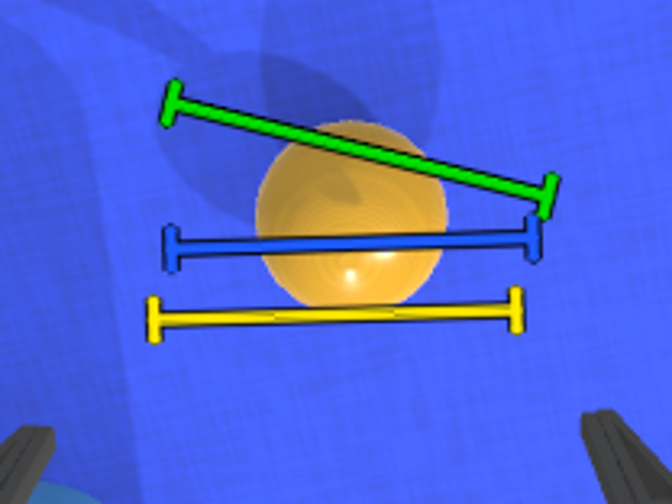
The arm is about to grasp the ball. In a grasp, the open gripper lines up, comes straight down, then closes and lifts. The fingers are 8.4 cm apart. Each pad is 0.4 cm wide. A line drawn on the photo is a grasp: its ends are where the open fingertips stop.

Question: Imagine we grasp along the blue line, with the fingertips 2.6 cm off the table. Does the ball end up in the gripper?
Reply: Yes
